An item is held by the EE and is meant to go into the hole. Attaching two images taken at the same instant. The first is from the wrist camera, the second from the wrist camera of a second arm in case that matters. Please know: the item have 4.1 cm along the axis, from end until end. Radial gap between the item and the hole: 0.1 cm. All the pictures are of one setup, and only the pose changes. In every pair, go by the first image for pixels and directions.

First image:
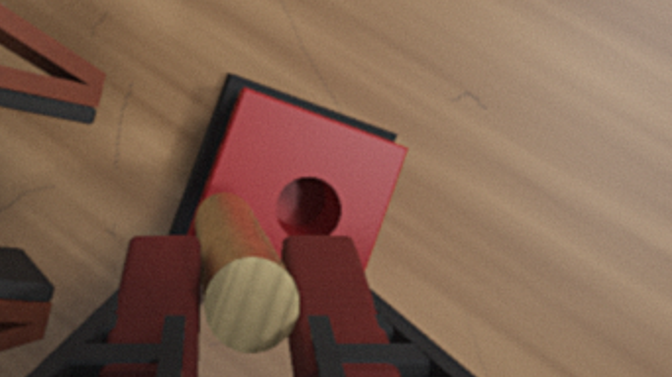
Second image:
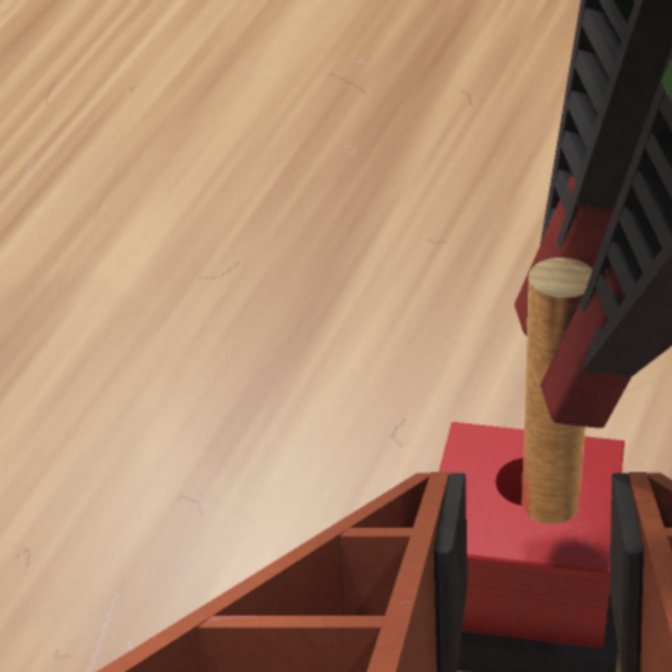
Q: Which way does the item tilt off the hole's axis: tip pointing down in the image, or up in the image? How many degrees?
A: up, 1.2 degrees
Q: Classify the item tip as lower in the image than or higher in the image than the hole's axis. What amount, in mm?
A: 0 mm
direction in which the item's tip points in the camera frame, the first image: [-0.05, 0.04, 1.00]

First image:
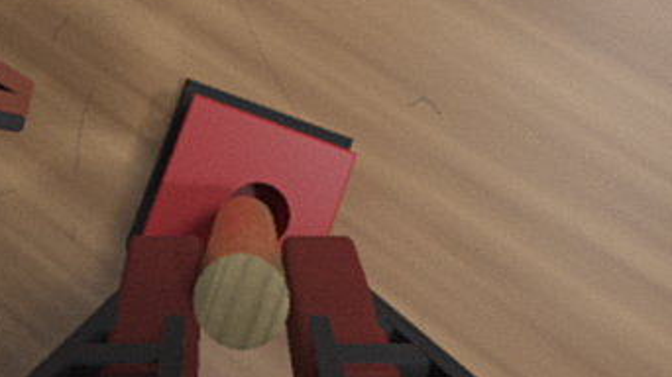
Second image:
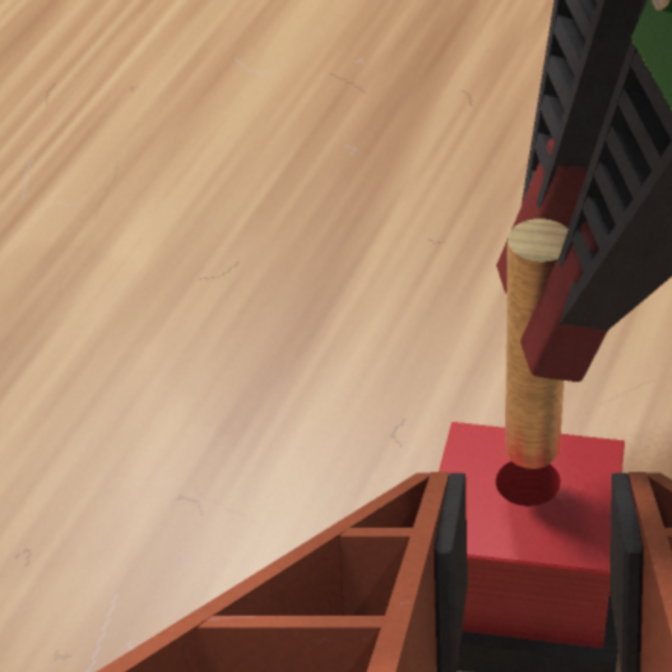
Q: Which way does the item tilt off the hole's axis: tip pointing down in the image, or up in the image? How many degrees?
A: up, 0.1 degrees
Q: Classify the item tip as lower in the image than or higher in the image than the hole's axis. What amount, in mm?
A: 0 mm
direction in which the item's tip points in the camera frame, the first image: [0.04, 0.06, 1.00]

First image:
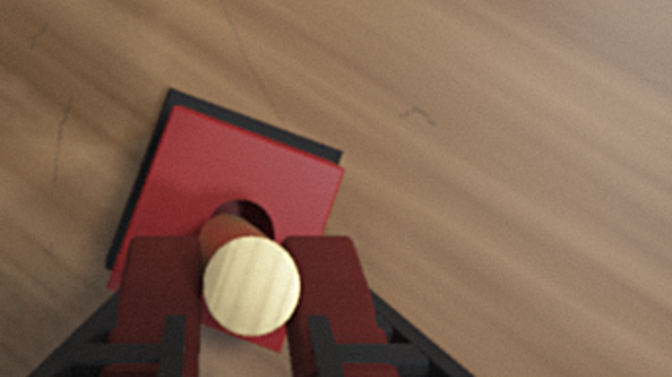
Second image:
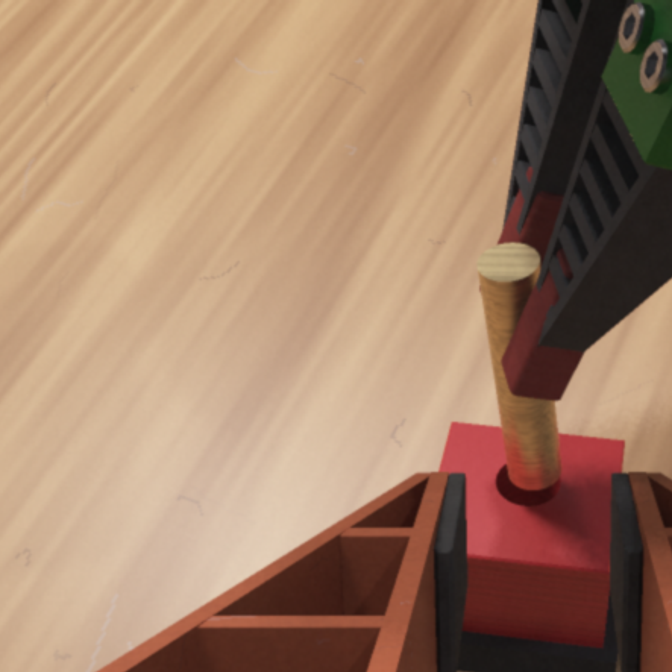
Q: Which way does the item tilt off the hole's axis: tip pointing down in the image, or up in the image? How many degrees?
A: down, 5.6 degrees
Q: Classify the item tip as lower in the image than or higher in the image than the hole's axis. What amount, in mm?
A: lower, 1 mm
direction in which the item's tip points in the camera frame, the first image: [-0.04, 0.16, 0.99]

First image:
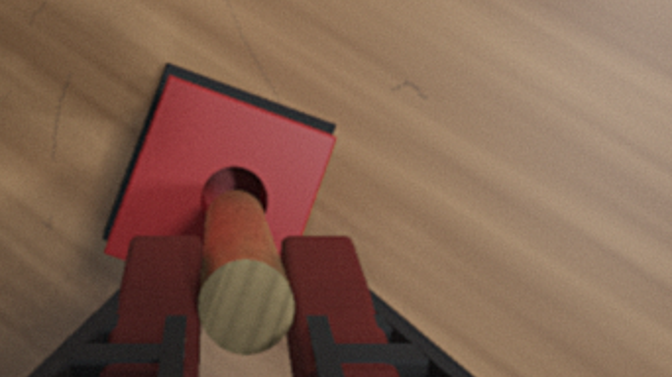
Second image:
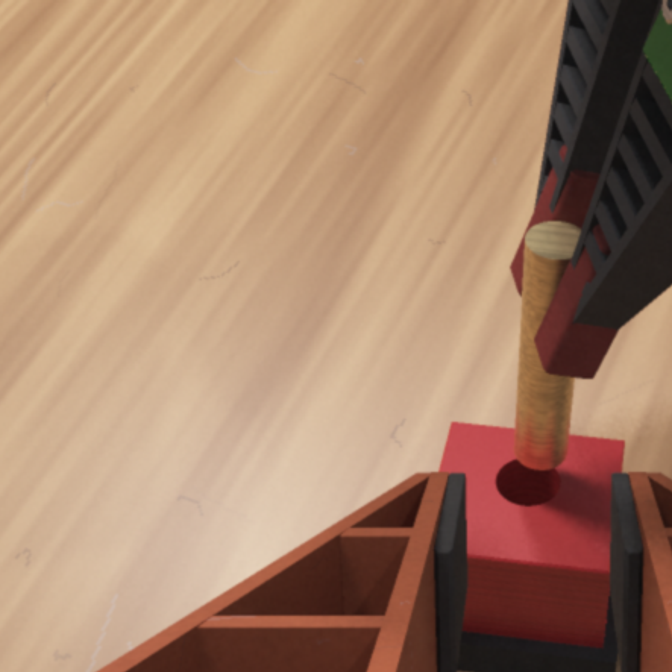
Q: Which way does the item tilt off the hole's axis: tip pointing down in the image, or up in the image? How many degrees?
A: up, 1.9 degrees
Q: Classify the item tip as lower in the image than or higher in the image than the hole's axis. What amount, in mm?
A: lower, 2 mm
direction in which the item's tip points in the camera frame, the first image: [0.00, 0.03, 1.00]
